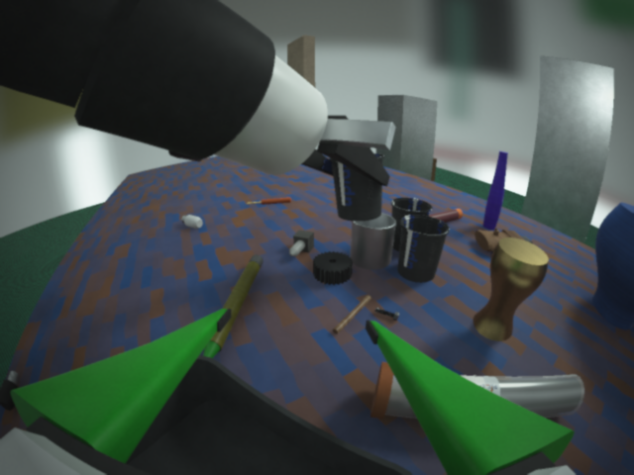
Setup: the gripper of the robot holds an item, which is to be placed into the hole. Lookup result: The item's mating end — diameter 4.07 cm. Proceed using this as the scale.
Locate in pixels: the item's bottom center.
[359, 213]
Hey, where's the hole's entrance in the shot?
[374, 219]
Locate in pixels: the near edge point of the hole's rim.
[373, 227]
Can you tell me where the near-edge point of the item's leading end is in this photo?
[358, 221]
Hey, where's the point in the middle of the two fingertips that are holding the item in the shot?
[360, 176]
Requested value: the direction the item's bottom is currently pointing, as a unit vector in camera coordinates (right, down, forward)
[0.08, 0.91, 0.41]
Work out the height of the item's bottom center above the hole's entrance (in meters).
0.0138 m
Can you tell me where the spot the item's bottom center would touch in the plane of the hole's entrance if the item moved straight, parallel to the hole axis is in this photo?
[358, 227]
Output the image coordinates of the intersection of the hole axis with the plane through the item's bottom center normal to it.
[375, 206]
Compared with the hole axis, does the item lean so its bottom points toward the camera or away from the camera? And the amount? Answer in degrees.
toward, 2°
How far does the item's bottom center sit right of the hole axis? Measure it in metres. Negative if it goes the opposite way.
-0.0145
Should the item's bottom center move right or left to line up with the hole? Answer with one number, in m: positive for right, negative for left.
0.0145
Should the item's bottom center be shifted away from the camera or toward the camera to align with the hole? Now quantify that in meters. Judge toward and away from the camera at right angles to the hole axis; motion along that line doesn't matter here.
Can't tell exactly from this view: probably between 0.0140 m away and 0.0260 m away. A closer look or another angle would help.
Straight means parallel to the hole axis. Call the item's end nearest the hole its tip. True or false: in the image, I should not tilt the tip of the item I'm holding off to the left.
False
